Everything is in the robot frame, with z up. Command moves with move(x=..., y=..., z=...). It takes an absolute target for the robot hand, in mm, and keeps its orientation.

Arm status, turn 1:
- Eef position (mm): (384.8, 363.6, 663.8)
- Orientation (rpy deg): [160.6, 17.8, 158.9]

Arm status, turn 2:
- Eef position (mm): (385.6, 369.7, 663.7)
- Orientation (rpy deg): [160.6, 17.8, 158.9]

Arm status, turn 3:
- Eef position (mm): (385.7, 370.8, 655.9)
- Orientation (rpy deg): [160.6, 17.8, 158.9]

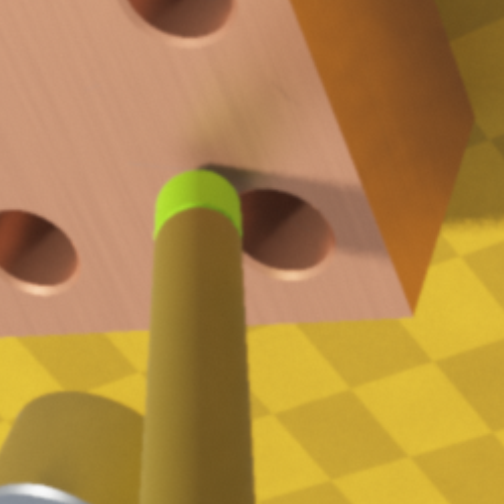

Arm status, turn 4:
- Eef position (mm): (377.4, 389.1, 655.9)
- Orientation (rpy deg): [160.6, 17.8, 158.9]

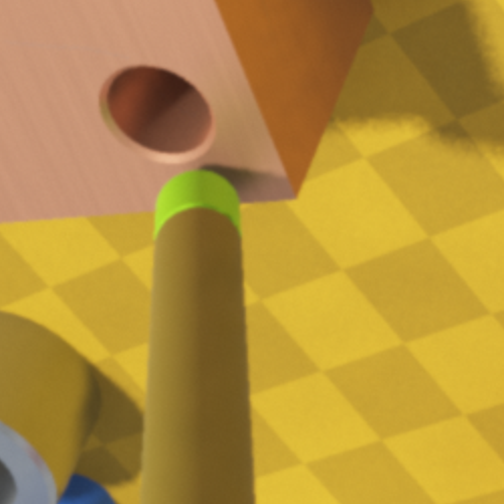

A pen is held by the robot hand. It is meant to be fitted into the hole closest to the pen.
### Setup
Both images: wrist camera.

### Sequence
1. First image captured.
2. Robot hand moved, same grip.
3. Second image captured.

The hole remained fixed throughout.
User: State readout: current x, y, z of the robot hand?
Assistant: (377.4, 389.1, 655.9)
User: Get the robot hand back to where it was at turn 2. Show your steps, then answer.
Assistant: Now at (377.4, 389.1, 655.9)
Move by (8.2, -19.4, 7.8)
x: 377.4 + 8.2 = 385.6
y: 389.1 - 19.4 = 369.7
z: 655.9 + 7.8 = 663.7
Final answer: move(x=385.6, y=369.7, z=663.7)
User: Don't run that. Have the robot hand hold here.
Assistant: move(x=377.4, y=389.1, z=655.9)
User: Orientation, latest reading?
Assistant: [160.6, 17.8, 158.9]
